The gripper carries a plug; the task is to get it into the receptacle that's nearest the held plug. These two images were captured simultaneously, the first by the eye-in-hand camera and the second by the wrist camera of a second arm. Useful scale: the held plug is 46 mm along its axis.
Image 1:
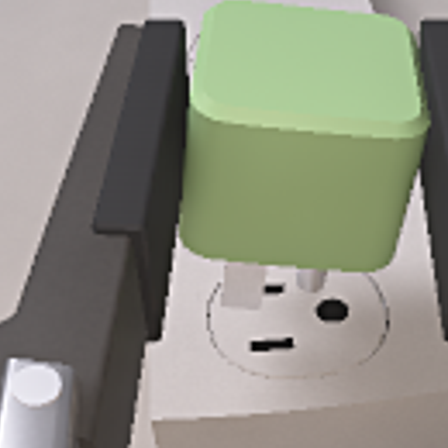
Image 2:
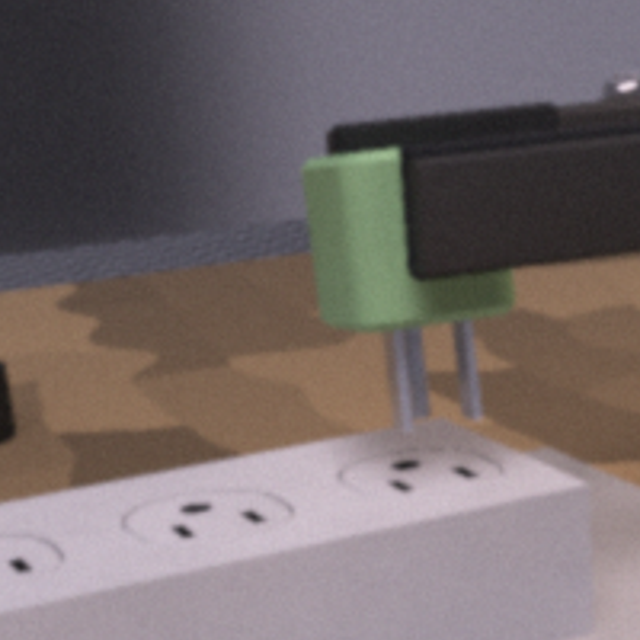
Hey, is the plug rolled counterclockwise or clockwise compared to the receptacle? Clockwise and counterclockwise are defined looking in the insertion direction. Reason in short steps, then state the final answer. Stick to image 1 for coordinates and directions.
Across its tip, its midline runs from (223, 275) to (323, 285)
Matched to the receptacle, that would run from (223, 280) to (323, 280)
So it's rolled about 7° clockwise
=> Clockwise
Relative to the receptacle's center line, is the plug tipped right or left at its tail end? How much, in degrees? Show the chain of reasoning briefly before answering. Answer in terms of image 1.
Tip at (273, 280)
30 mm back along its center line: (297, 147)
If it were straight, that would be at (270, 146)
The difference has a component of 27.1 px right
At about 6.97 px/mm, that's 27.1 / 6.97 = 3.9 mm
Its tail end leans asin(3.9 / 30) = 7° that way, so its tip points left
=> Right, 7°
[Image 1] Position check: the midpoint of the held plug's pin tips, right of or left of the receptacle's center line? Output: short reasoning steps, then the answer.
Tip at (273, 280), receptacle at (297, 314)
Gap along the axis ≈ 10.2 mm
Pushed straight in, it lands at (274, 318)
Its miss has a component of 23.2 px left
Scale that way ≈ 5.95 px/mm
Offset = 23.2 / 5.95 = 3.9 mm
=> Left
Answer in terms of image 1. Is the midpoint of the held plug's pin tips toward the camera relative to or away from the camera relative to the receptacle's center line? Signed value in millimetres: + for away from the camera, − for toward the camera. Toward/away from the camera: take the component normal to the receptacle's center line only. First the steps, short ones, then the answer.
Image 1: tip at (273, 280), receptacle at (297, 314)
Image 2: tip at (428, 421), receptacle at (420, 472)
Let g be the gap along the axis, d the offset away from image 1's camera, and s the offset to the right in image 1
s ≈ -3.9 mm
In image 1 it looks 5.6 mm out along the axis: 0.63 g + 0.77 d + 0.01 s = 5.6
In image 2 it looks 8.8 mm out along the axis: 0.96 g - 0.09 d + 0.27 s = 8.8
Solving: g = 10.2 mm, d = -1.0 mm
=> -1.0
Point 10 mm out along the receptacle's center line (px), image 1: (297, 277)
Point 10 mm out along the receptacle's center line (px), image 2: (416, 418)
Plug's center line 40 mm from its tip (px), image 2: (402, 187)
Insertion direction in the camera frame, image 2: [0.07, 0.92, 0.40]
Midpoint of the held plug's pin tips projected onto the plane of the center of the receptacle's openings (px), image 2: (432, 477)
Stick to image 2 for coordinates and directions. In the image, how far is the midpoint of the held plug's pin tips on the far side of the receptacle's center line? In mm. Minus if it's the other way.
-3.4
